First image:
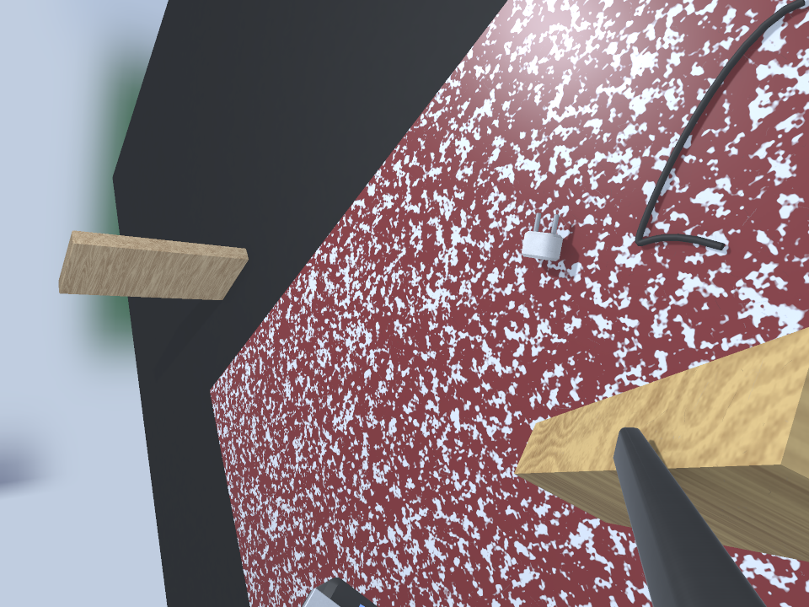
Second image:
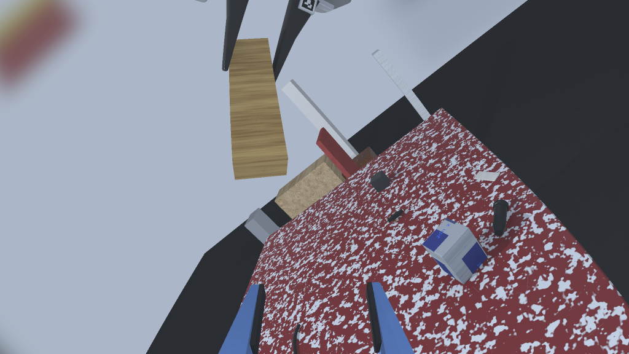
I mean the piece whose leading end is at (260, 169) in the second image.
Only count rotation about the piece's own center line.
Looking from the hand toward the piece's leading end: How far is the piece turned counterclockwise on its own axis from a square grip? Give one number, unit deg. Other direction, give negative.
-27
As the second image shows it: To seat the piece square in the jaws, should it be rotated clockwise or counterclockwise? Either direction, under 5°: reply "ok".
clockwise
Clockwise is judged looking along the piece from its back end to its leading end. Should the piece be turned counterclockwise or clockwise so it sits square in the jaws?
counterclockwise
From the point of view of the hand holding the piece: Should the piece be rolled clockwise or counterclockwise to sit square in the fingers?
counterclockwise
